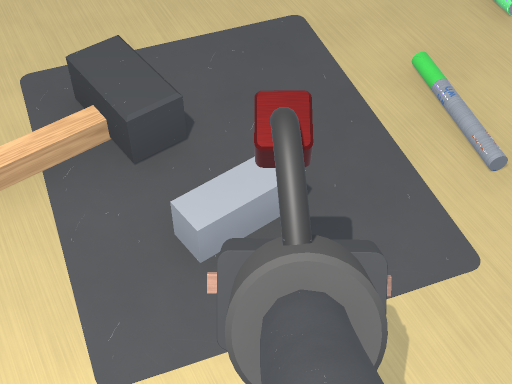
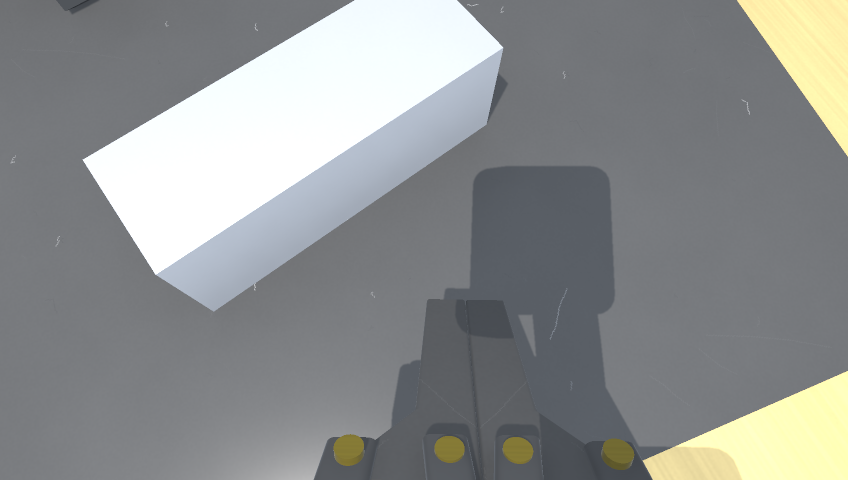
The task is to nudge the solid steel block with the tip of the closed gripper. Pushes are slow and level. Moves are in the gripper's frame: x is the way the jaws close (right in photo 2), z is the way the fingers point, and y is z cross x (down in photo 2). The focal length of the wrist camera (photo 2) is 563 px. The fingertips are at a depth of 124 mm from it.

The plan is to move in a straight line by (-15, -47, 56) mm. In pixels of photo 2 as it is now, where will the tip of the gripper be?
(404, 43)

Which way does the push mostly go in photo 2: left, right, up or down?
up

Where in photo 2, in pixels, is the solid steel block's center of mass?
(315, 139)

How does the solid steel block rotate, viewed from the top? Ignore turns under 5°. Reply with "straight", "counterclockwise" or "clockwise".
counterclockwise
